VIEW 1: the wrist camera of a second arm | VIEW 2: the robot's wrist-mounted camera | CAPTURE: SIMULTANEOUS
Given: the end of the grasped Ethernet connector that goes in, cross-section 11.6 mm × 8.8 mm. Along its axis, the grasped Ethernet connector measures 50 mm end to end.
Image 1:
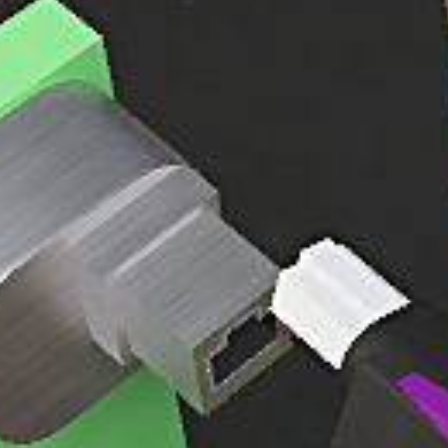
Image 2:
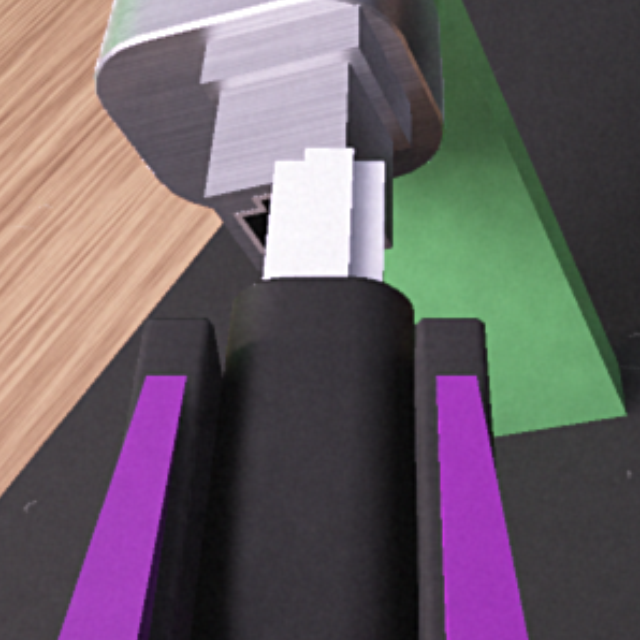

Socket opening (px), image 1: (244, 347)
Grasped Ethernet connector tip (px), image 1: (305, 276)
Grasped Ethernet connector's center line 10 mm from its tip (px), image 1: (356, 320)
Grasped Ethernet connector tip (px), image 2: (330, 178)
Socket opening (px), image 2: (300, 223)
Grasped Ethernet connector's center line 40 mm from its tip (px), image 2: (306, 600)
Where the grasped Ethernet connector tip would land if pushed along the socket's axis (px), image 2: (332, 148)
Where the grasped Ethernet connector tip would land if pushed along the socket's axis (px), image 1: (284, 259)
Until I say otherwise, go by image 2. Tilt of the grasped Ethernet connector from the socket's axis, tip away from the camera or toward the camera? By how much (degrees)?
Toward, 0.6 degrees
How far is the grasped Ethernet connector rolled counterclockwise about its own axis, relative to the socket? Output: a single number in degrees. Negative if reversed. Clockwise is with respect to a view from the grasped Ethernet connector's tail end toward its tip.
-19.3
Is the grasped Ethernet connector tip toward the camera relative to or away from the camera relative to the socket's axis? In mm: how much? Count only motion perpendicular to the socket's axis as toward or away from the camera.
Toward, 14.4 mm
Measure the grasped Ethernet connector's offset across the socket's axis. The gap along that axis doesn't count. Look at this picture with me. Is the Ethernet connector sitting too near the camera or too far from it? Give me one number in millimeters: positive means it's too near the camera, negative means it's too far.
+14.4 mm
